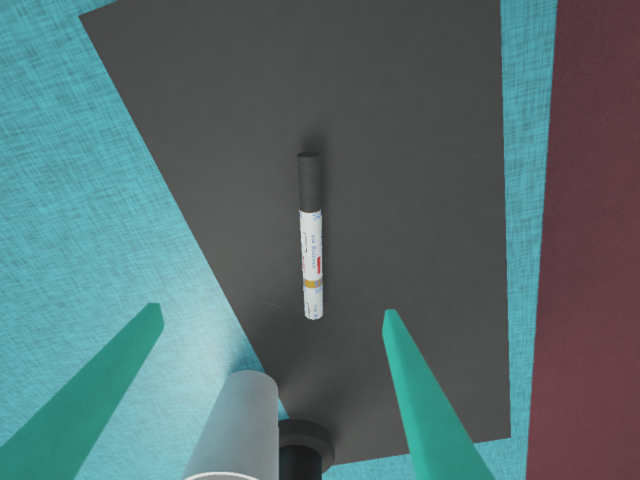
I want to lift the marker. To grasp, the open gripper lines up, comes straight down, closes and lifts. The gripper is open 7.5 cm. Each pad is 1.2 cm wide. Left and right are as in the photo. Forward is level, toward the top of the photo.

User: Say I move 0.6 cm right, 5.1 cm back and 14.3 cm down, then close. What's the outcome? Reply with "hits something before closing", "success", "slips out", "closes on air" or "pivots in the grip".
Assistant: success

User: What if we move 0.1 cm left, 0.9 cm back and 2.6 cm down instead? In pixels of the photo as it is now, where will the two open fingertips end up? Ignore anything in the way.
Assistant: (190, 289) and (368, 294)

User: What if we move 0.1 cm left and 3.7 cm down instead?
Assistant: (196, 257) and (368, 263)
